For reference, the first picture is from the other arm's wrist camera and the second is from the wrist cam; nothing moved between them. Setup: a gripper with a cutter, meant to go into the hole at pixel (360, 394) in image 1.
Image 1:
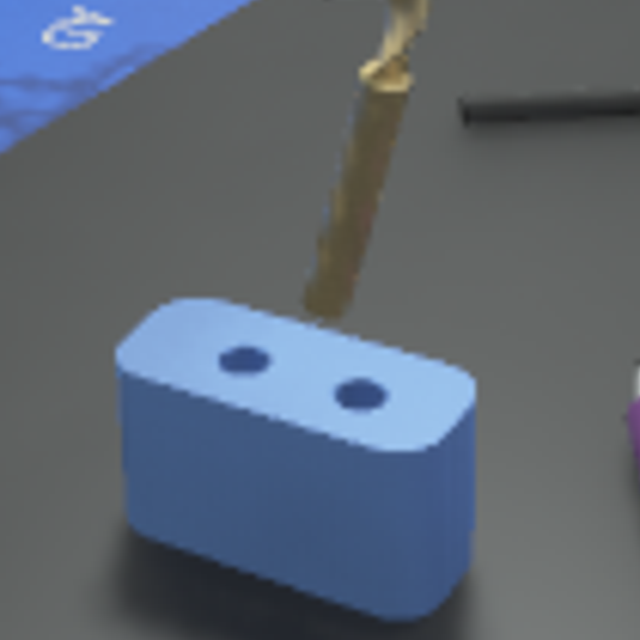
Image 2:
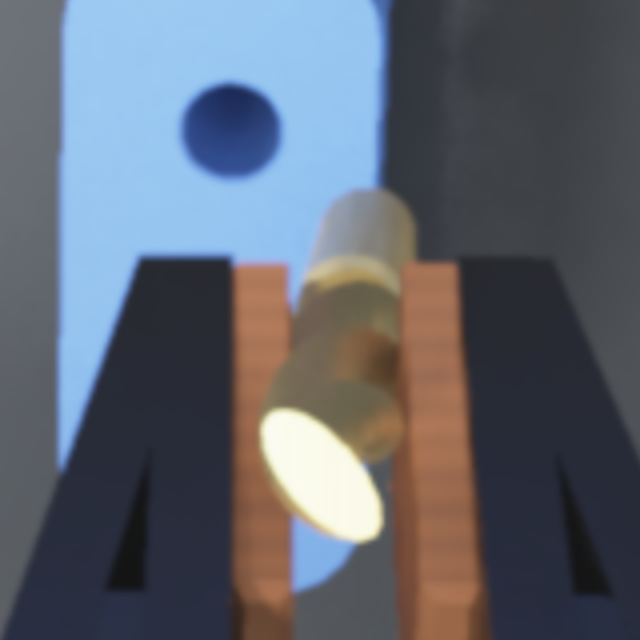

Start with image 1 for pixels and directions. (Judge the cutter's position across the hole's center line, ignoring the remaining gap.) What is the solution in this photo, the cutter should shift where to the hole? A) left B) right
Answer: B

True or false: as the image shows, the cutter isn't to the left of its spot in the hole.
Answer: False

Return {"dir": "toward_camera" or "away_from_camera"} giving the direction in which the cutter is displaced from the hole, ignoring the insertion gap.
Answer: {"dir": "toward_camera"}

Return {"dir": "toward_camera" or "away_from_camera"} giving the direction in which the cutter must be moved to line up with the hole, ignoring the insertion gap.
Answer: {"dir": "away_from_camera"}

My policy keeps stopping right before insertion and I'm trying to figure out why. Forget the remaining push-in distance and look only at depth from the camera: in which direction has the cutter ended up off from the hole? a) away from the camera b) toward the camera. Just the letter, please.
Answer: b

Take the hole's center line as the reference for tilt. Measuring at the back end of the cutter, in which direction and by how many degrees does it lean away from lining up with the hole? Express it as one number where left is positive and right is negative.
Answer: -12°

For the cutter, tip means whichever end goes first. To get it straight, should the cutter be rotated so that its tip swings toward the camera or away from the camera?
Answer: Toward the camera

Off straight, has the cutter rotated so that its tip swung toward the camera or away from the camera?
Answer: Away from the camera
